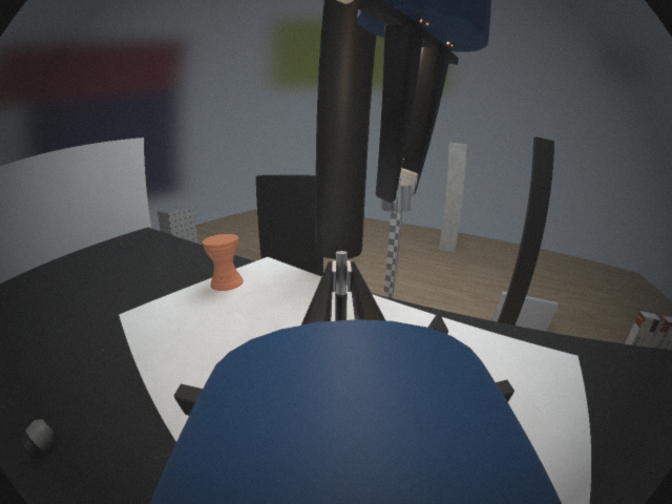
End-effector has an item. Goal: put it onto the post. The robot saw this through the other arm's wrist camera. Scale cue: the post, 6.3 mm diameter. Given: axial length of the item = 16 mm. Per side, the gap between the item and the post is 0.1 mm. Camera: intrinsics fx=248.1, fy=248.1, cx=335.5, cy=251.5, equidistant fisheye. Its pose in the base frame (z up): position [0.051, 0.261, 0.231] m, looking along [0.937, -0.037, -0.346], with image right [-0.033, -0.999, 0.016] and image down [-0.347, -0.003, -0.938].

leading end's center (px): (396, 209)
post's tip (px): (341, 252)
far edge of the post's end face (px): (342, 251)
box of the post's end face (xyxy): [336, 251, 346, 254]
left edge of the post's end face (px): (336, 252)
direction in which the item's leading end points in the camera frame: [0.04, 0.95, 0.30]
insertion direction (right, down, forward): [0.00, 0.97, 0.26]
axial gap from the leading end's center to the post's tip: 2.36 cm
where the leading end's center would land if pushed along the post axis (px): (394, 246)
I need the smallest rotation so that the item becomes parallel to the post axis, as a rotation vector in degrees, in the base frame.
[2, 2, 0]
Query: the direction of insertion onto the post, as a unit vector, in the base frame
[-0.09, -0.01, -1.00]
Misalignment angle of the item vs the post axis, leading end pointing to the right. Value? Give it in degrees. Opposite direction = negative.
1.8
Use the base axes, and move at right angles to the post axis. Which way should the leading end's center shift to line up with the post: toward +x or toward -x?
-x
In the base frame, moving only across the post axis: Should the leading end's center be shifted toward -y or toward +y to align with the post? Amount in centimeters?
3.50 cm +y
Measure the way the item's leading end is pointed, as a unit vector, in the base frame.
[-0.05, -0.05, -1.00]
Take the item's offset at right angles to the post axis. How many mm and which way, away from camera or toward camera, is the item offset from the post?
19.4 mm away from the camera.
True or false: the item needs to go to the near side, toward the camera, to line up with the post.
True
